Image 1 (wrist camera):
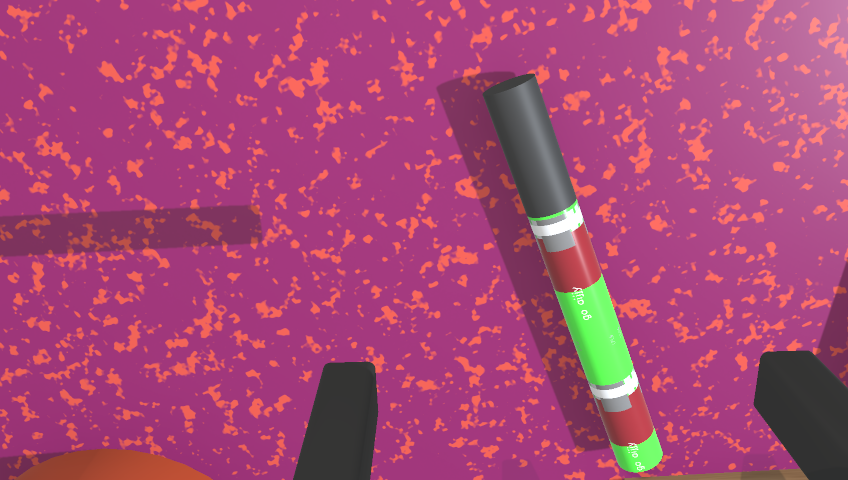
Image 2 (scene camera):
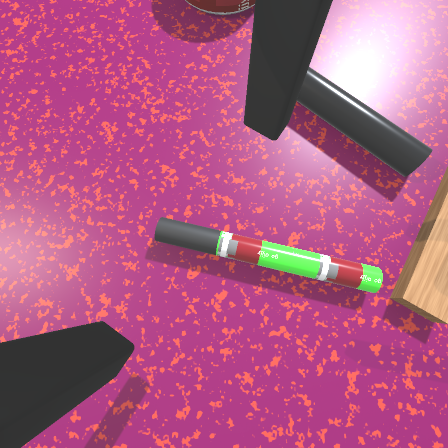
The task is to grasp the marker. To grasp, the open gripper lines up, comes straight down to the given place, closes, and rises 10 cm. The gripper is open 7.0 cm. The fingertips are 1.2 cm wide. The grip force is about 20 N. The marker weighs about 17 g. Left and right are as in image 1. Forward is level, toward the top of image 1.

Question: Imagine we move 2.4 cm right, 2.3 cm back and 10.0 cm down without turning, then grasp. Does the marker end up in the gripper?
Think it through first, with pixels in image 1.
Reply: Open fingertips: (473, 285) and (688, 279)
Their height above the table: 0.5 cm
Way in: clear.
The fingers overlap it by 1.1 cm from their tips.
Width at the pads: 1.9 cm
Once gripped, the pads press on it about 5° from head-on.
Weight: about 17 g
Center of mass: (579, 287), 0.0 cm horizontally from the middle of where it's gripped
The pads can hold that.
Answer: Yes.
